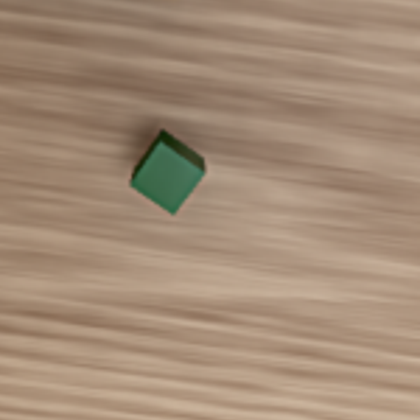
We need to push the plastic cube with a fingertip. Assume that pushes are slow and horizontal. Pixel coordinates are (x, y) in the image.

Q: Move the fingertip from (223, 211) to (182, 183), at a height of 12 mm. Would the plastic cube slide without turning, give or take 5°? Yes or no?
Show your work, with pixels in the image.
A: In the image, it goes mostly left.
The center of mass is at (168, 171).
The push's line passes through the center of mass.
Pushing left, through the center of mass, slides it with almost no turn.
Answer: Yes
